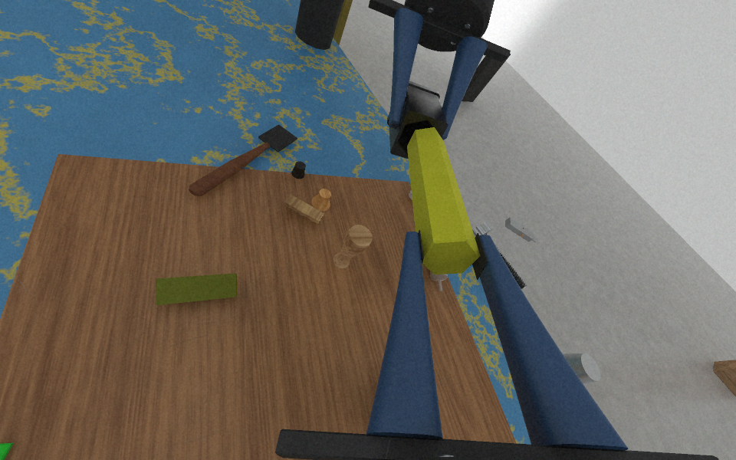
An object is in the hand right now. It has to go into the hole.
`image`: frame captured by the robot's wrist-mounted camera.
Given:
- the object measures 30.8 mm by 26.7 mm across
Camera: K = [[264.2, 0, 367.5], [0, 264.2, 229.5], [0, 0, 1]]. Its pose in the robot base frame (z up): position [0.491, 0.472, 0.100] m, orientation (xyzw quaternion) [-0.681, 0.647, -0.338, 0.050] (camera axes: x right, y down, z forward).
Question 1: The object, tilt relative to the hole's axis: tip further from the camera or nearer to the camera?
further
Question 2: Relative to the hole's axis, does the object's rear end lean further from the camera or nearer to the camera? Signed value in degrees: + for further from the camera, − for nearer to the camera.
-5
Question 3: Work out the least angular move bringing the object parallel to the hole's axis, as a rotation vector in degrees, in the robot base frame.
[0, -4, 4]
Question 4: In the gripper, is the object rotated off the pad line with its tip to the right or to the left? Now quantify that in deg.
1 deg right
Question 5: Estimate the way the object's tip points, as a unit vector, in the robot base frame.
[0.96, -0.21, -0.17]
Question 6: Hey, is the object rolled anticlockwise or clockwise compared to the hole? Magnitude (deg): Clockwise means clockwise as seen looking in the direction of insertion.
2 deg clockwise
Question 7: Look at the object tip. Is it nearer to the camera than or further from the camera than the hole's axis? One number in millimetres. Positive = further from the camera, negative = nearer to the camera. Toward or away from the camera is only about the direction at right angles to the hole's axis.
4.8
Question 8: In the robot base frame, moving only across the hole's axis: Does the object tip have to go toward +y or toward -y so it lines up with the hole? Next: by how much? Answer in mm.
6.9 mm +y
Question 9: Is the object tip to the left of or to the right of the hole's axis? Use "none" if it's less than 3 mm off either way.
right
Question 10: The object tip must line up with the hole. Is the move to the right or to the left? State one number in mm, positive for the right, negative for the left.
-5.1
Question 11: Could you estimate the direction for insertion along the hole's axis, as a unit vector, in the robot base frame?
[0.98, -0.15, -0.11]
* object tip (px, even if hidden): (425, 143)
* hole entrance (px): (417, 139)
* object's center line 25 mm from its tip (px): (428, 158)
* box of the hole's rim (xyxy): [399, 121, 437, 155]
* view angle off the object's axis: 27 deg
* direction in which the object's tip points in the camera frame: [0.06, -0.70, 0.72]
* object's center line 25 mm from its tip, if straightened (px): (428, 160)
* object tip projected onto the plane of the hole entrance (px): (424, 142)
